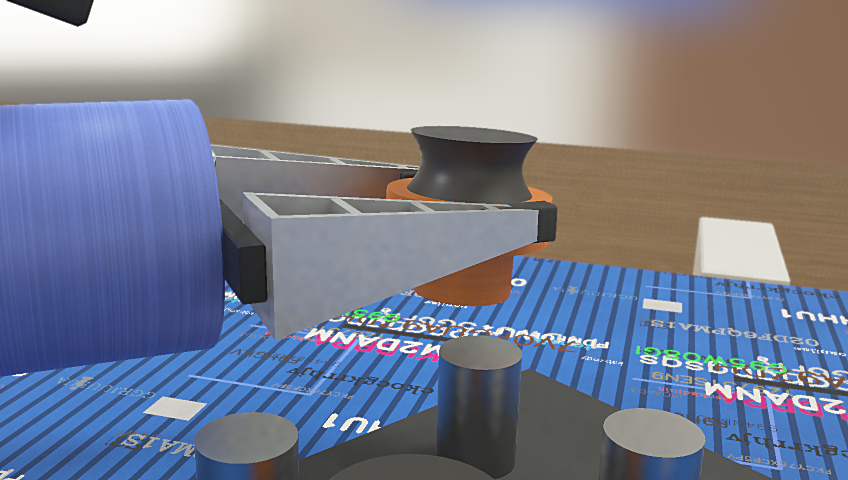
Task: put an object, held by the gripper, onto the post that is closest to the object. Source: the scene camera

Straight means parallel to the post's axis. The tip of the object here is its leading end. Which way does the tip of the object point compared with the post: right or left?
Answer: Left
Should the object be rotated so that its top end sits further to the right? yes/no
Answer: no
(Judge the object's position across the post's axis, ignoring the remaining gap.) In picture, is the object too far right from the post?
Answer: No
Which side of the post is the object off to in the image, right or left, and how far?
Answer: Left, 6.6 mm
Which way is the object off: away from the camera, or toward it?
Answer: away
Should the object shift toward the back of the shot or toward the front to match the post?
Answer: Toward the front
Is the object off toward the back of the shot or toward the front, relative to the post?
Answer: Toward the back
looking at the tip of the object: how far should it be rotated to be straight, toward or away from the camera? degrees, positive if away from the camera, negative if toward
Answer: +4°
